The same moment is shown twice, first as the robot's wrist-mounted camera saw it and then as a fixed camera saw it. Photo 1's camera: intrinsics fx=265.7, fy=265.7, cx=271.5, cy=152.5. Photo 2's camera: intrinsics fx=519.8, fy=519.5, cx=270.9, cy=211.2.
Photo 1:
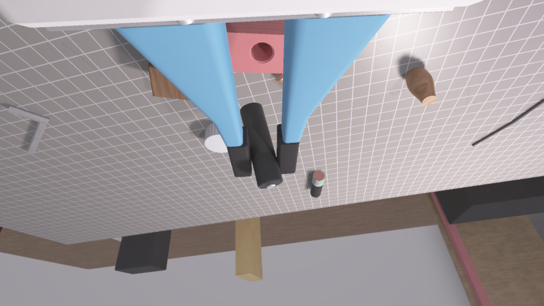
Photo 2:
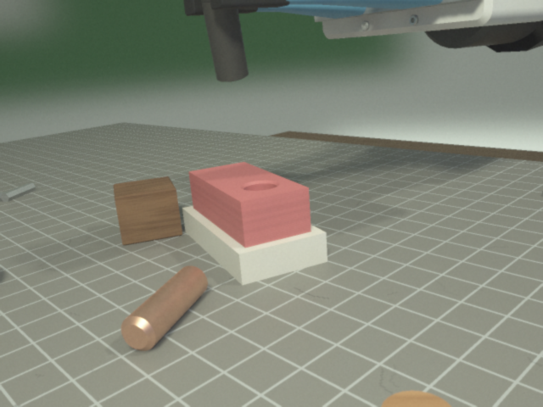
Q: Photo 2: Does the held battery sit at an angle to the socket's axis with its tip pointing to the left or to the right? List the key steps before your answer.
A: Tip at (232, 76)
20 mm back along its center line: (224, 30)
If it were straight, that would be at (228, 29)
The difference has a component of 3.7 px to the left
At about 2.35 px/mm, that's 3.7 / 2.35 = 1.6 mm
Its rear end leans asin(1.6 / 20) = 5° that way, so its tip points to the right
Final answer: right
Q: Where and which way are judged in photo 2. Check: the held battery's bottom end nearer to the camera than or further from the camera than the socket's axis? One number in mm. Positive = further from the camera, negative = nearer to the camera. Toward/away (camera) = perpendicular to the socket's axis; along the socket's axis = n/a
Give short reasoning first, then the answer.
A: Photo 2: tip at (232, 76), socket at (260, 185)
Photo 1: tip at (251, 108), socket at (261, 53)
Let g be the gap along the axis, d the offset away from photo 2's camera, and s the offset to the right in photo 2
s ≈ -7.7 mm
In photo 2 it looks 48.7 mm out along the axis: 0.97 g + 0.25 d = 48.7
In photo 1 it looks -9.5 mm across the axis (right is positive): -0.87 d + 0.5 s = -9.5
Solving: g = 48.5 mm, d = 6.5 mm
Final answer: 6.5
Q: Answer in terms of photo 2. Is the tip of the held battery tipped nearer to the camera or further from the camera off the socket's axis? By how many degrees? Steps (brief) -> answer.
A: If it were straight, the held battery would be seen about 87° from end-on
It's seen about 73° from end-on
Its rear end leans 87 - 73 = 14° nearer to the camera, so its tip points further from the camera
Final answer: 14 degrees further
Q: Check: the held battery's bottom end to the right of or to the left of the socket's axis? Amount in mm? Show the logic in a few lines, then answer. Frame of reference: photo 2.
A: Tip at (232, 76), socket at (260, 185)
Gap along the axis ≈ 48.6 mm
Pushed straight in, it lands at (243, 183)
Its miss has a component of 16.7 px to the left
Scale that way ≈ 2.16 px/mm
Offset = 16.7 / 2.16 = 7.7 mm
Final answer: 7.7 mm left
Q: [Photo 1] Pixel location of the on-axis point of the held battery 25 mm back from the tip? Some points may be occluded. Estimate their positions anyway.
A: (260, 144)
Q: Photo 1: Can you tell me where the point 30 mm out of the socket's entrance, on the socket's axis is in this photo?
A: (264, 82)
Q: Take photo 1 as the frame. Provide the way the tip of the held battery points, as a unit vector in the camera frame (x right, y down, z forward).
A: [-0.25, -0.90, 0.36]
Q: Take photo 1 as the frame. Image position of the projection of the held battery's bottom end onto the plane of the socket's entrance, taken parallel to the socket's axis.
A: (249, 58)
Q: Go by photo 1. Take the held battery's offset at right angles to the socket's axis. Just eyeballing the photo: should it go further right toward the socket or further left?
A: It should go further right.
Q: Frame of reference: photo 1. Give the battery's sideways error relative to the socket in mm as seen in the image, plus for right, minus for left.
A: -9.3 mm
